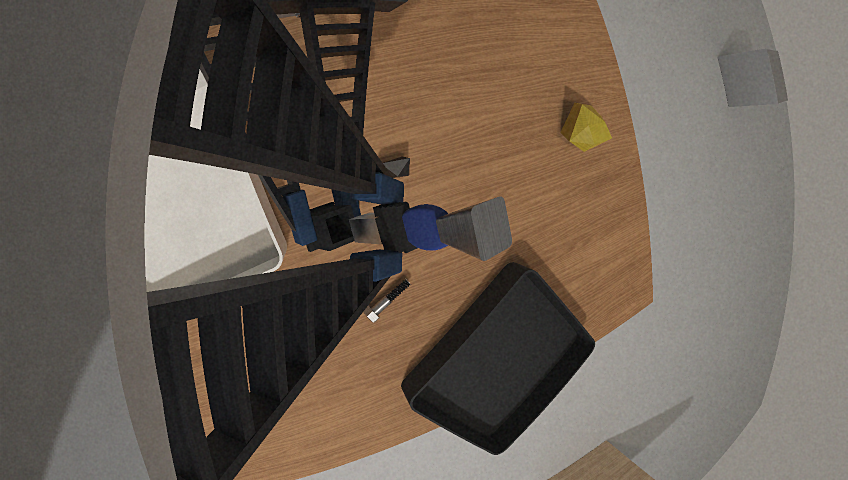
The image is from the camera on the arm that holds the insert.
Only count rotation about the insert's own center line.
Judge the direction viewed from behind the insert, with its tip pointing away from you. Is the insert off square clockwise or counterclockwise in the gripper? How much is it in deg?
18.7 degrees counterclockwise

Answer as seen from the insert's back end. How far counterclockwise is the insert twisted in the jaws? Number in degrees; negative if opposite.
18.7

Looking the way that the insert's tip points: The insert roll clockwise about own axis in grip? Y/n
no
